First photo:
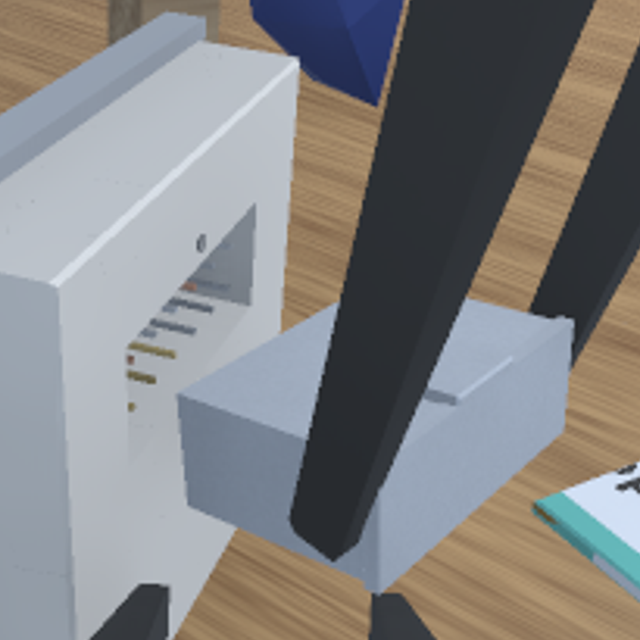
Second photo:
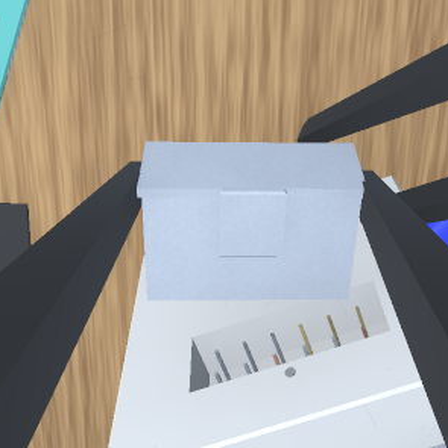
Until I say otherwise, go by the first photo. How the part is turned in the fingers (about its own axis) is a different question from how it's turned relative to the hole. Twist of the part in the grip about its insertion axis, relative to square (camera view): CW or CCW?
CCW
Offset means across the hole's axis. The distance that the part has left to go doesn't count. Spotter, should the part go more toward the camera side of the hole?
Yes
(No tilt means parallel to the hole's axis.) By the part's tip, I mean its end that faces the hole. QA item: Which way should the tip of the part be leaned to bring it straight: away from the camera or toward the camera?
The tip should be leaned 21° toward the camera.
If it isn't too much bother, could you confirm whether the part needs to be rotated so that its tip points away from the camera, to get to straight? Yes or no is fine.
No
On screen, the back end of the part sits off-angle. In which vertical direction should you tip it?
Up
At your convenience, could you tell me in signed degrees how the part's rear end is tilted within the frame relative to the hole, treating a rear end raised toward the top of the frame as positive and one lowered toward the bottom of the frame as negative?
-4°
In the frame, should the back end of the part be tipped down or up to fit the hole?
up
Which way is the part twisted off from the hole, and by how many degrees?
Clockwise, 2°
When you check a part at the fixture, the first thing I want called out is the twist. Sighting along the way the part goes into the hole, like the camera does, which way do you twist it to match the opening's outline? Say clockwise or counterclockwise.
counterclockwise
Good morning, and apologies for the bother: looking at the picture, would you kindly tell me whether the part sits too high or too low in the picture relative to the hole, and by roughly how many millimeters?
Too low, by 4 mm
